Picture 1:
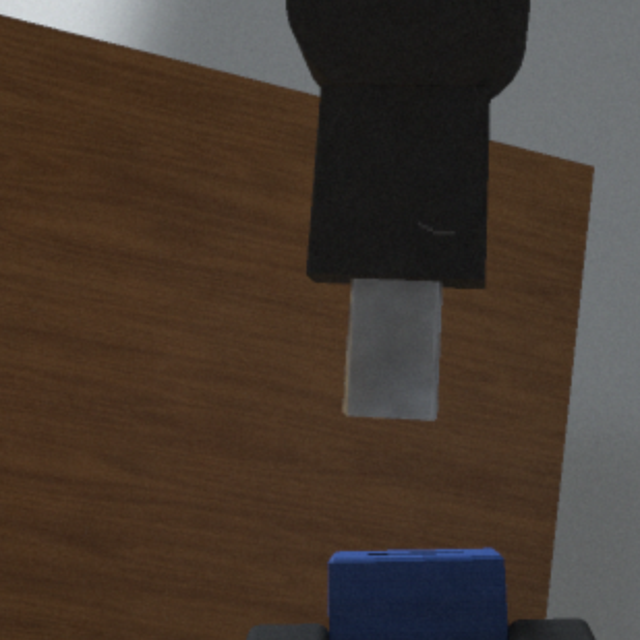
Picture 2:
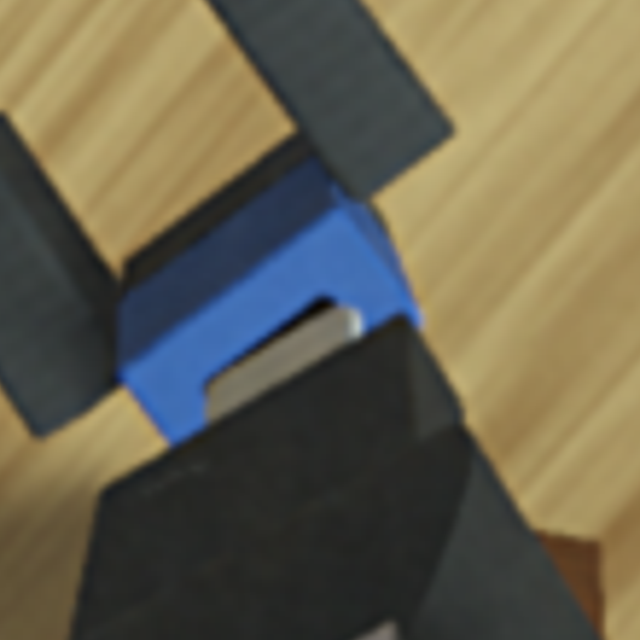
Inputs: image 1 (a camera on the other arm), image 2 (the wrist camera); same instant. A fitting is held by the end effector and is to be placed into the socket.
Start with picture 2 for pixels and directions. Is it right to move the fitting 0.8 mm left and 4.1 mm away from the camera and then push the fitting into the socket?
Not yet. Tilt the fitting's tail end 4° right, pivoting on its tip. Turn it 5° counterclockwise, as seen from its tail end. Then make that move, and push it straight in.

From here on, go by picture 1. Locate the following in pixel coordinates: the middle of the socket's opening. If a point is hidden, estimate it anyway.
(415, 553)

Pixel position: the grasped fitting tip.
(389, 418)

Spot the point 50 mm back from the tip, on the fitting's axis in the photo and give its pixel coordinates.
(409, 29)

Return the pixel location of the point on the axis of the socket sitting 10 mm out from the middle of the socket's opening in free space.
(412, 463)

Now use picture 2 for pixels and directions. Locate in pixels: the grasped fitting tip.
(283, 355)

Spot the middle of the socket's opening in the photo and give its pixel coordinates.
(271, 350)

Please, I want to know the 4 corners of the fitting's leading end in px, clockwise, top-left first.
(206, 383), (345, 301), (361, 326), (221, 408)

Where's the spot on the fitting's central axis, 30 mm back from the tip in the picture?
(275, 546)

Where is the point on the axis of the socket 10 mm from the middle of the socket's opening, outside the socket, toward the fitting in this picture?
(278, 395)

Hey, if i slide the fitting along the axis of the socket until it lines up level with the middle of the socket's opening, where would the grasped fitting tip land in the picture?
(271, 289)

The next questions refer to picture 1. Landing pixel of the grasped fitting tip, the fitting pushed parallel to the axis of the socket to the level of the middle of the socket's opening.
(393, 556)

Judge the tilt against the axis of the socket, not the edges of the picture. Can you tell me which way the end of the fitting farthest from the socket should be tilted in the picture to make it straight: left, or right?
Left

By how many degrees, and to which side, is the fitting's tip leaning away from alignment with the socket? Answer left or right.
5 degrees, left
